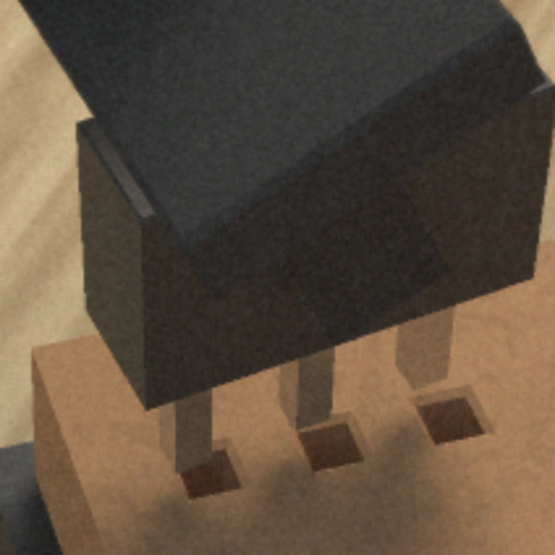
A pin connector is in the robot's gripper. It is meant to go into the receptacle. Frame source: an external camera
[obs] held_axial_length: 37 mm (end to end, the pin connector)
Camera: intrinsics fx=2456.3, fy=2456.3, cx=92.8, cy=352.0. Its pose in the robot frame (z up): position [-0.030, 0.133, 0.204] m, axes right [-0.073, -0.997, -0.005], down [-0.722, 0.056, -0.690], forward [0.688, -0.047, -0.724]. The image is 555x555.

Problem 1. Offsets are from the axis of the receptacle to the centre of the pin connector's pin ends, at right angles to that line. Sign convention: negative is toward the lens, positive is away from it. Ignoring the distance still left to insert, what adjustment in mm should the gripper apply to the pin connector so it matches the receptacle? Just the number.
1
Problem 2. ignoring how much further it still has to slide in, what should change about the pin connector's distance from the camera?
make it farther
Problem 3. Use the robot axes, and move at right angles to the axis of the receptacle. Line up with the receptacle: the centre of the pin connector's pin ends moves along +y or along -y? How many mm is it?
-y, 3 mm
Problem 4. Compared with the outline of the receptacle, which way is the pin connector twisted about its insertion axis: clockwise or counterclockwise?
It's twisted counterclockwise.
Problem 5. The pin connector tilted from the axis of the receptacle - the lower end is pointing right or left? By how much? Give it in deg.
right, 2°
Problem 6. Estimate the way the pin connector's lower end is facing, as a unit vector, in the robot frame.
[0.01, -0.03, -1.00]
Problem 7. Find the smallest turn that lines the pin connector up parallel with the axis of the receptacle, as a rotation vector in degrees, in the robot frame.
[2, 0, 0]
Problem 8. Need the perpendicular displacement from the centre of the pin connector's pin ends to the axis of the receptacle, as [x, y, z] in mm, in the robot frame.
[0.5, -2.8, 0.0]
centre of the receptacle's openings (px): (330, 441)
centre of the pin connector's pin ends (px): (304, 411)
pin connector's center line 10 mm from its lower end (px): (308, 336)
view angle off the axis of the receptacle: 42°
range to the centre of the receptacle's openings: 23.0 cm
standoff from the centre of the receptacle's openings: 5 mm
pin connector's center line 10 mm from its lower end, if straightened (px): (311, 336)
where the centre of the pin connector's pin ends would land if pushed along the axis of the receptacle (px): (301, 448)
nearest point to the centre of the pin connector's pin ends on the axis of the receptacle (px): (334, 405)
